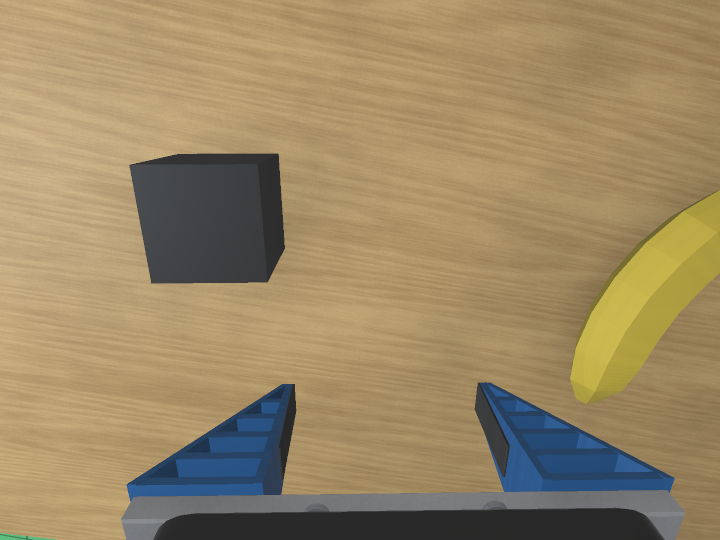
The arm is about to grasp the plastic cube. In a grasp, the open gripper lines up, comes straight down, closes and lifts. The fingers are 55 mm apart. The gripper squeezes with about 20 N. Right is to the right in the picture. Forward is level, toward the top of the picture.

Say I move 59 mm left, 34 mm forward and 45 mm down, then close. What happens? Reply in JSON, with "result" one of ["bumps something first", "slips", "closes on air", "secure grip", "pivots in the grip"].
{"result": "secure grip"}

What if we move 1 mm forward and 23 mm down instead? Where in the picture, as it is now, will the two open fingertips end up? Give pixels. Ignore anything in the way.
(305, 352) and (459, 351)

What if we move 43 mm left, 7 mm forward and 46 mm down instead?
(200, 310) and (339, 310)
